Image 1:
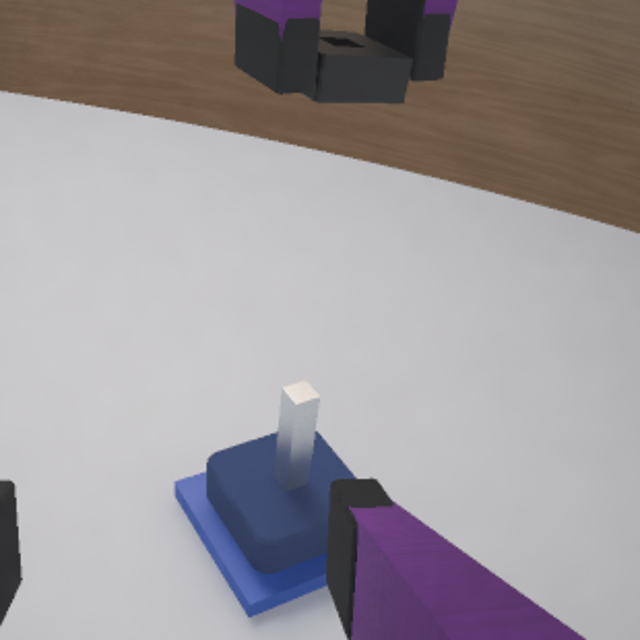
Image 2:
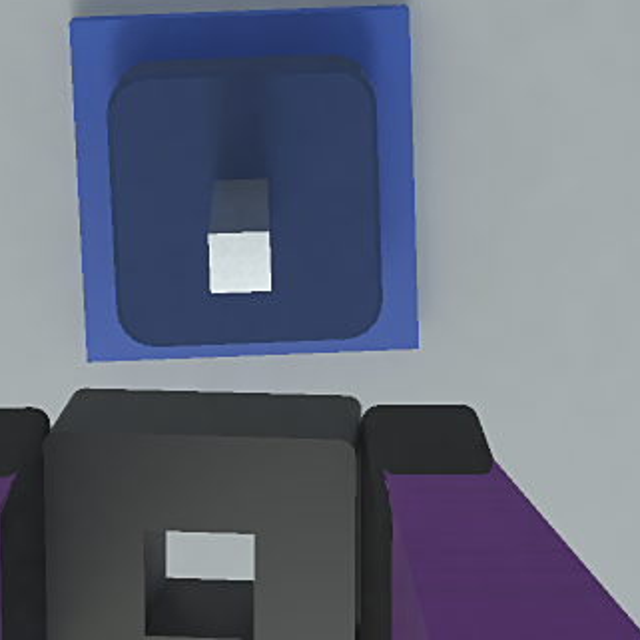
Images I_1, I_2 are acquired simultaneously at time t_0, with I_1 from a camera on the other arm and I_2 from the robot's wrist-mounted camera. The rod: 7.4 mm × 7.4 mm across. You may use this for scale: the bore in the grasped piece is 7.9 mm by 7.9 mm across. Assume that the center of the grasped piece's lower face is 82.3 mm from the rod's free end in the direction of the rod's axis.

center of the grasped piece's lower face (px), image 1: (333, 86)
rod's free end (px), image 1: (301, 392)
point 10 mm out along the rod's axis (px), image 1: (304, 362)
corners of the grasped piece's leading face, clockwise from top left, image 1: (262, 71), (348, 73), (406, 104), (315, 103)
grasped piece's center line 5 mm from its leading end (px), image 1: (337, 64)
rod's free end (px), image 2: (239, 262)
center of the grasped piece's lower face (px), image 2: (217, 530)
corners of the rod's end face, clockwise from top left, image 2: (208, 234), (269, 231), (271, 290), (210, 293)
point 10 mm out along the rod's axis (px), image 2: (239, 283)
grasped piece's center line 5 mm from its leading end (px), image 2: (208, 557)
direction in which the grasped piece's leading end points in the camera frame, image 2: [0.09, -0.14, 0.99]
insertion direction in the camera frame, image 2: [-0.02, -0.13, 0.99]
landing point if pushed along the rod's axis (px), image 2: (232, 267)
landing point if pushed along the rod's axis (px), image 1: (303, 389)
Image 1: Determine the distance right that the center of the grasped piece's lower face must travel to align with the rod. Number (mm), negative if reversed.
-0.4
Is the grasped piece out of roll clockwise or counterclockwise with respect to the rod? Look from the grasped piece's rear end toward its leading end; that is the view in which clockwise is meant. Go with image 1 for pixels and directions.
clockwise
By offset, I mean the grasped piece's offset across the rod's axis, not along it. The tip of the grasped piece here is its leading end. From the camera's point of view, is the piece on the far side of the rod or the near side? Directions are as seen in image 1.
The far side
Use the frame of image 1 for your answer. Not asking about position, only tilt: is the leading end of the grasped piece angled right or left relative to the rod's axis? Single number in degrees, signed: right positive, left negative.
-5
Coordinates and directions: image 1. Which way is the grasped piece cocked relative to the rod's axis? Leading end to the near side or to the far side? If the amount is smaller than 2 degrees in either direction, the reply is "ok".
near side
